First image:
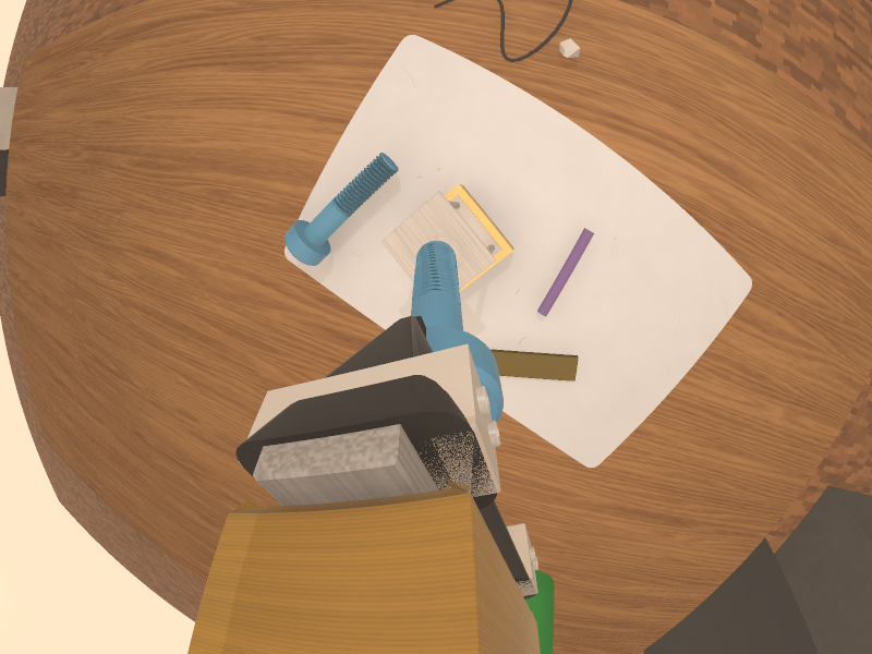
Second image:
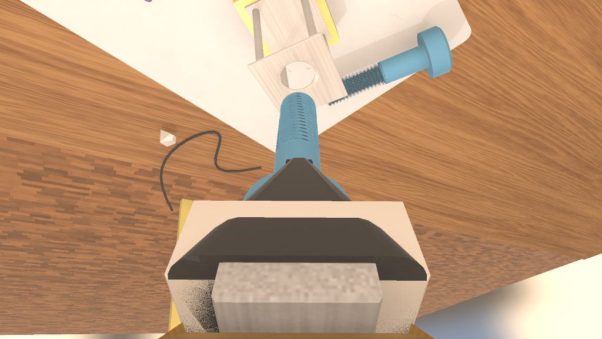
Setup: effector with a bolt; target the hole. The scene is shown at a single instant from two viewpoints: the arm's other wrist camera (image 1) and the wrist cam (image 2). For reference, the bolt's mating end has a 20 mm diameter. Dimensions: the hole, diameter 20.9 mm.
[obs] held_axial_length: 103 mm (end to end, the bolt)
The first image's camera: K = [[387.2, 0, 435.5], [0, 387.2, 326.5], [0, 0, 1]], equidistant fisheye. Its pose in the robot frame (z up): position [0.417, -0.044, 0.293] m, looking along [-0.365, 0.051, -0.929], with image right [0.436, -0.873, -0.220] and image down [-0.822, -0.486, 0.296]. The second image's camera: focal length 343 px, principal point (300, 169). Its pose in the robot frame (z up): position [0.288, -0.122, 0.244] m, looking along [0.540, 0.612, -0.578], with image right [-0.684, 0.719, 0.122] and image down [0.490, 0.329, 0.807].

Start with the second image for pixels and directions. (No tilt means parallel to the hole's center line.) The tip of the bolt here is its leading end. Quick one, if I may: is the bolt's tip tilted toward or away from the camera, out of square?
Away
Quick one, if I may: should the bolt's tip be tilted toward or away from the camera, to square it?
Toward
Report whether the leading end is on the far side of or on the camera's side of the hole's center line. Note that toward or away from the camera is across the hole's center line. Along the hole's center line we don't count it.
far side
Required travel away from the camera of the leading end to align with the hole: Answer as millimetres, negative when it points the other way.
-1
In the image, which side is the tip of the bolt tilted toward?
Right
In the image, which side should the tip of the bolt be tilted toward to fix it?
Left
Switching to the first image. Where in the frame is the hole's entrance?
(442, 256)
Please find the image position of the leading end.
(436, 258)
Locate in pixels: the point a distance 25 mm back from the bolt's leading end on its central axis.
(436, 281)
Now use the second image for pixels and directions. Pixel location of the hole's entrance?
(297, 77)
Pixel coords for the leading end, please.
(298, 108)
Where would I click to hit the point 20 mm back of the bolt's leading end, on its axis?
(298, 124)
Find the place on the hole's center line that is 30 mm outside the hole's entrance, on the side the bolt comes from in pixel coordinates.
(304, 113)
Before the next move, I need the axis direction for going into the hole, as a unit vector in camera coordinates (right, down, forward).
[-0.12, -0.81, 0.58]
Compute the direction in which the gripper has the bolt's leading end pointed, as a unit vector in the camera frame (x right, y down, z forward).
[0.00, -0.57, 0.82]
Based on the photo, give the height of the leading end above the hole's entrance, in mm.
24 mm
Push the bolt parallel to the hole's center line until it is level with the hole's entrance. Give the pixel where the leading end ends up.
(293, 79)
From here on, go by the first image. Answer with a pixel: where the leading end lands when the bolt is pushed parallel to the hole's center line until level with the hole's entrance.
(445, 252)
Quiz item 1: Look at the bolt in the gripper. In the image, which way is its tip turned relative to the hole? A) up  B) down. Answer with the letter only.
A
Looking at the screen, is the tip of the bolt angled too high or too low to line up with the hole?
Too high
